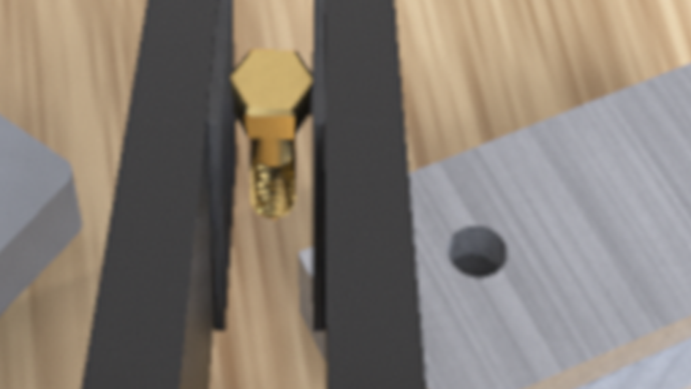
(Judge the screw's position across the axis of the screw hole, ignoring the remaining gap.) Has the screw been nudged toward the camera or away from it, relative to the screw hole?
Away from it

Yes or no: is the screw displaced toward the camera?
No

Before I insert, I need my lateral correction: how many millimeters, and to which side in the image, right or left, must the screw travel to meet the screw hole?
22.2 mm, right

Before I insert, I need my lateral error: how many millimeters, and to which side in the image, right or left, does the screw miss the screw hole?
22.2 mm, left

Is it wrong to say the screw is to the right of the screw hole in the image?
Yes
